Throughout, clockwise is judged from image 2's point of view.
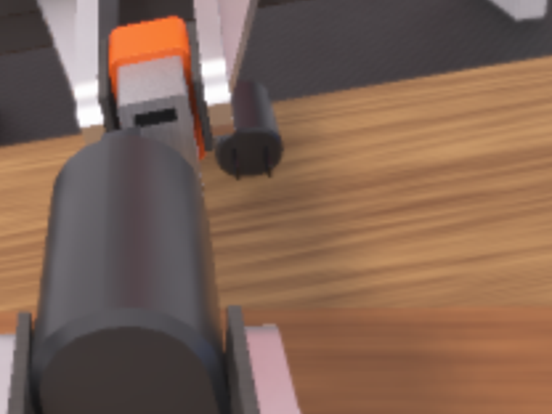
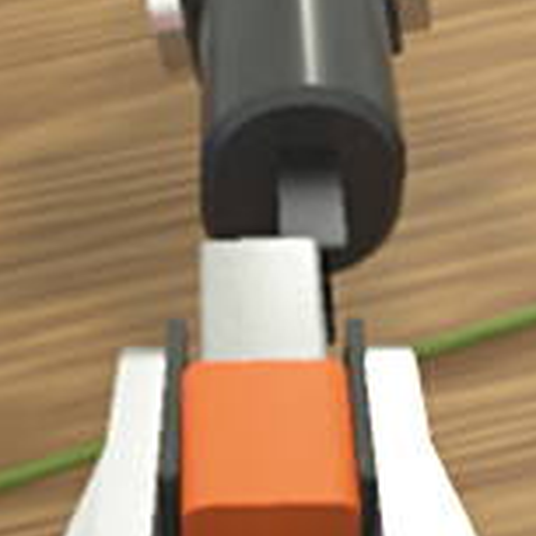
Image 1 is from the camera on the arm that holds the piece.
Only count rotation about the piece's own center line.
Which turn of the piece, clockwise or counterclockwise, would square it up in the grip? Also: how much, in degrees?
12 deg counterclockwise
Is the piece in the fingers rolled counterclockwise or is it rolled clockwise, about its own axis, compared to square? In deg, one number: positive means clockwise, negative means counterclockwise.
+12
